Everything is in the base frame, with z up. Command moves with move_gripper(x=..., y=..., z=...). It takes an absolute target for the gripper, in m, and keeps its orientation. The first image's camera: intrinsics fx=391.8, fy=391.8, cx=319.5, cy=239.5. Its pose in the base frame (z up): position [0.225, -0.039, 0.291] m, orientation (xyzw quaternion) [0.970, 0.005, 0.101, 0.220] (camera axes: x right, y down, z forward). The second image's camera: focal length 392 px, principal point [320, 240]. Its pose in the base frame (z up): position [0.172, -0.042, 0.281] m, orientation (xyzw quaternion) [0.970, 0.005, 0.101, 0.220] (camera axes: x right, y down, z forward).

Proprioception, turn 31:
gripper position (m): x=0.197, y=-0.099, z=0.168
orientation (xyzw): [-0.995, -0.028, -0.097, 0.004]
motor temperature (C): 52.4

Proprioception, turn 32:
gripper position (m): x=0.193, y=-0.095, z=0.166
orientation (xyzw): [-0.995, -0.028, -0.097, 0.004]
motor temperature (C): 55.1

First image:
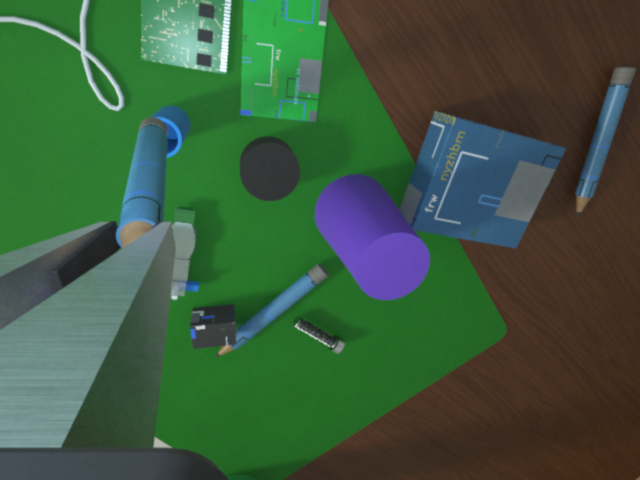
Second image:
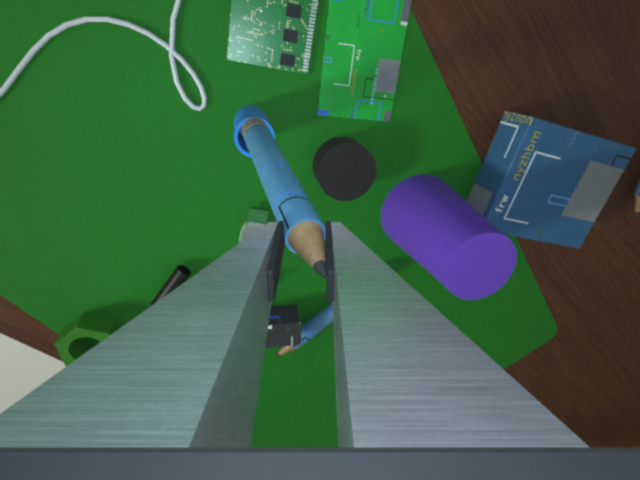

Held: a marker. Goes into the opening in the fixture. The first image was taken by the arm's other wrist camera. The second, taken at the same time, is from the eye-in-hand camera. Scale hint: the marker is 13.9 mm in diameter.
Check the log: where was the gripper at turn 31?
x=0.197, y=-0.099, z=0.168
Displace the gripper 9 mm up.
move_gripper(x=0.193, y=-0.095, z=0.175)
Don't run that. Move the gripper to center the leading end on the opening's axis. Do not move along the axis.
move_gripper(x=0.194, y=-0.102, z=0.166)
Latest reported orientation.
[-0.995, -0.028, -0.097, 0.004]
